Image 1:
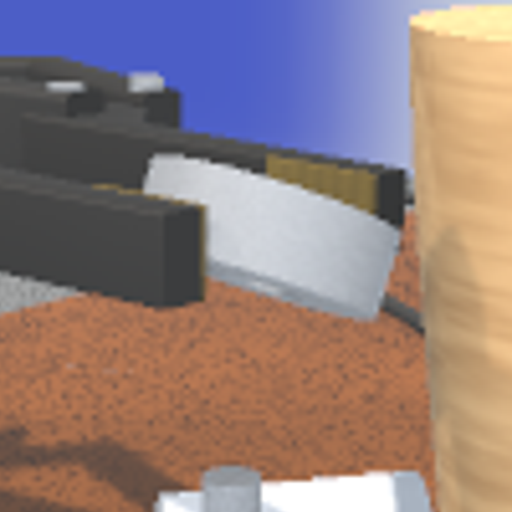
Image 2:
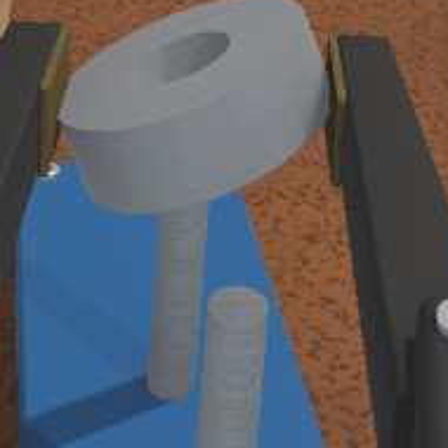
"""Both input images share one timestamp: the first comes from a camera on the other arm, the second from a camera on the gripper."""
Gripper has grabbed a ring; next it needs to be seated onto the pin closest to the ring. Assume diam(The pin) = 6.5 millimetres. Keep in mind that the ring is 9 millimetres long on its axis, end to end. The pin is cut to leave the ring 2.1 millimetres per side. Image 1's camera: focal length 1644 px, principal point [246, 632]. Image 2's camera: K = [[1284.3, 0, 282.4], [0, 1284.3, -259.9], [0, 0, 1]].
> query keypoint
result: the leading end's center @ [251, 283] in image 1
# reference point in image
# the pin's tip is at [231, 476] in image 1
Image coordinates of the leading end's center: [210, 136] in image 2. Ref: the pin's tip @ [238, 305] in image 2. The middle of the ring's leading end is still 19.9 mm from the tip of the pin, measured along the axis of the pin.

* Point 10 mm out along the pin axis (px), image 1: [231, 387]
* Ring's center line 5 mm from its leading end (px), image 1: [265, 236]
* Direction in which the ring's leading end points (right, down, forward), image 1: [-0.29, 0.95, 0.14]
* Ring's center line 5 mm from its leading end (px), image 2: [194, 93]
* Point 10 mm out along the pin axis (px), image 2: [246, 221]
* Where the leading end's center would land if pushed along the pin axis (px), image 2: [196, 308]
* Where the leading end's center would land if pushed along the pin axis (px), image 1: [251, 464]
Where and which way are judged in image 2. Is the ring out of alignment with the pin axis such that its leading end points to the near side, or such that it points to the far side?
Near side
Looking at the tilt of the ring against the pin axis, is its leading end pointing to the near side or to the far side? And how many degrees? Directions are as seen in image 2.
Near side, 1.8°
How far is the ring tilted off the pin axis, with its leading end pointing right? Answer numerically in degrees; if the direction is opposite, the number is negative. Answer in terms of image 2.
23.9
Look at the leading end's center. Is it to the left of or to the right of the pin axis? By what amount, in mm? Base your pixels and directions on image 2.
Left, 4.5 mm
